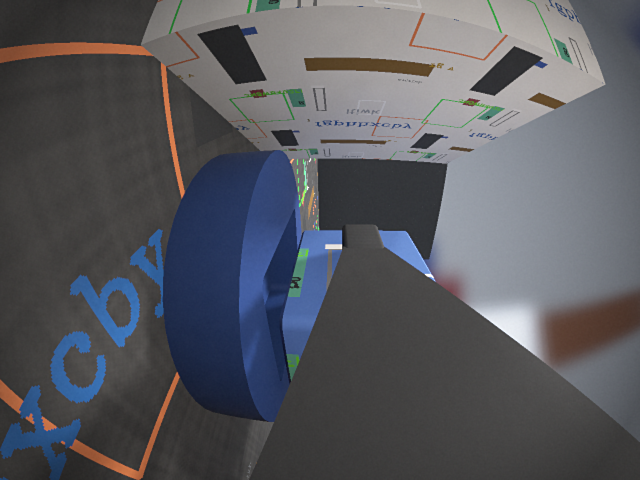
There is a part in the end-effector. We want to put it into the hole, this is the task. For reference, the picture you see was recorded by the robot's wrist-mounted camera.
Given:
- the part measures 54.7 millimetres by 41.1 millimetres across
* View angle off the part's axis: 82°

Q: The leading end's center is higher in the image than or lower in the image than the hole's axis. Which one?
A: Lower

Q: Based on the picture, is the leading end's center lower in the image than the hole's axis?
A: Yes
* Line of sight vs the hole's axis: 80°
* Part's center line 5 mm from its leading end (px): (311, 311)
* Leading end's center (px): (297, 311)
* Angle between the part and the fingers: 90°
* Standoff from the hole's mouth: 3.9 mm
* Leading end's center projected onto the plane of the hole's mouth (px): (286, 310)

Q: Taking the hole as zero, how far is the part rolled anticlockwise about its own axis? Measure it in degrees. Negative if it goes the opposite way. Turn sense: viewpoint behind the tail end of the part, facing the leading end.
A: 0
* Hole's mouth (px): (287, 287)
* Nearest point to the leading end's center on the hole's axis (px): (298, 287)

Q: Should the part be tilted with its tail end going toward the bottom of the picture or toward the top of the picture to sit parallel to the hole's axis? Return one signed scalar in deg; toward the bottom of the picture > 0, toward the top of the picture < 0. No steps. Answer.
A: 0
